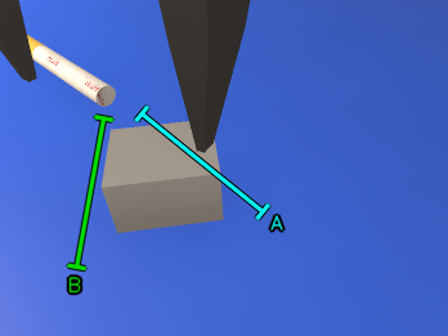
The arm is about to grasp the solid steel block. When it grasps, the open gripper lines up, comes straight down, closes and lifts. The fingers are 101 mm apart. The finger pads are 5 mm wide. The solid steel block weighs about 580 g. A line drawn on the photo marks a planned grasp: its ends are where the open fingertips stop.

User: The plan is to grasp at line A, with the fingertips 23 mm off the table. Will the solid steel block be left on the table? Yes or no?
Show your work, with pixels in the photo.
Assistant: Open fingertips: (141, 113) and (262, 211)
Way in: clear.
The fingers overlap it by 10 mm from their tips.
They meet a corner or a slope.
That's too steep for friction to hold.
Answer: Yes
